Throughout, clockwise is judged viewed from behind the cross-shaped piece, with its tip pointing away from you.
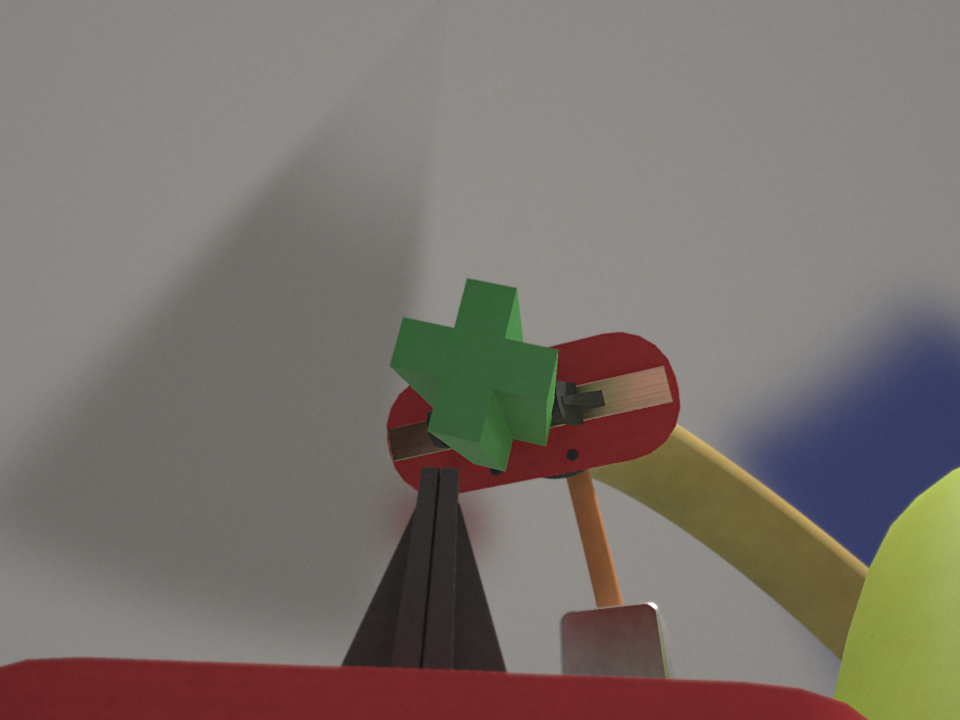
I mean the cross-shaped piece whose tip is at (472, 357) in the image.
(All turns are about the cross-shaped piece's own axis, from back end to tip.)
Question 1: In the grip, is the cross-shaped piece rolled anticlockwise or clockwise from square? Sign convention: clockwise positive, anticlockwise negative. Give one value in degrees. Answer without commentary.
-23.8
